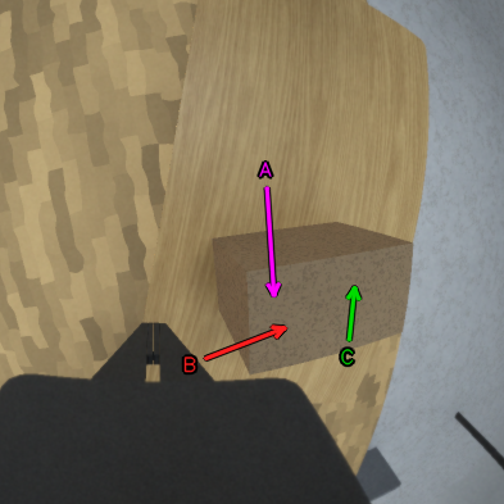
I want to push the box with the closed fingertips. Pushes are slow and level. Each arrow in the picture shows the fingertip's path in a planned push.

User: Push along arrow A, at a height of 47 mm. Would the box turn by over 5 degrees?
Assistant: Yes
